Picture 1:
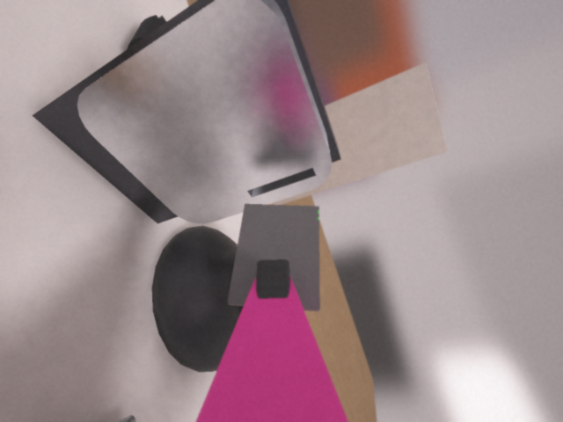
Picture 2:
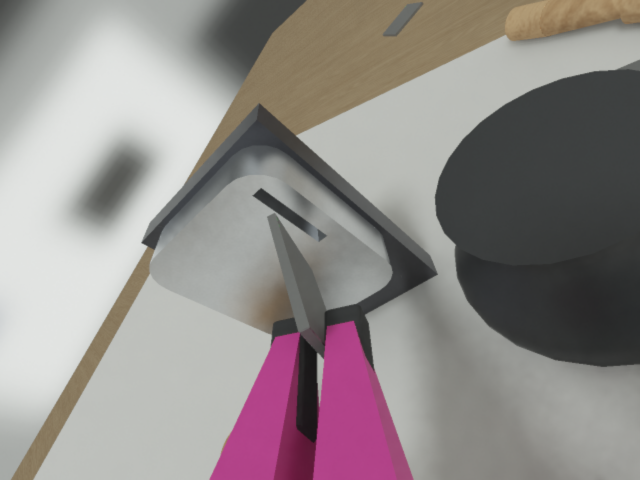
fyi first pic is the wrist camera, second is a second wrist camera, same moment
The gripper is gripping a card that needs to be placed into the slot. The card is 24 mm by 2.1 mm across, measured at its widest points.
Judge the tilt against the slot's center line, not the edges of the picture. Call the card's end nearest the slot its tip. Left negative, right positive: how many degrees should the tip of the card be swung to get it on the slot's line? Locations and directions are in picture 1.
-2°
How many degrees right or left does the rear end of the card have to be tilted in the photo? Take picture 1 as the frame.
2° right.
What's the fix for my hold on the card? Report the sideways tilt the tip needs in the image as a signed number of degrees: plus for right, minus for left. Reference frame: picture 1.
-2°
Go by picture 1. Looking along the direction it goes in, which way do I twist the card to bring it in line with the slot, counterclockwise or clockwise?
Twist it 23° counterclockwise.
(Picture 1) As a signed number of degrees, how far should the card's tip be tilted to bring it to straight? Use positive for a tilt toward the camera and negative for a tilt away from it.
-12°
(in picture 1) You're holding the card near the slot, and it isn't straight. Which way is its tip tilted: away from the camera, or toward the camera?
toward
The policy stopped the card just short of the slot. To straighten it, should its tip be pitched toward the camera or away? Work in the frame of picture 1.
Its tip should be pitched away from the camera.
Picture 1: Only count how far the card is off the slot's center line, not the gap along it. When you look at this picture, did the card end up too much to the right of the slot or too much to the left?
right
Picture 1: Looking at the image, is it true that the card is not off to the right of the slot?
No
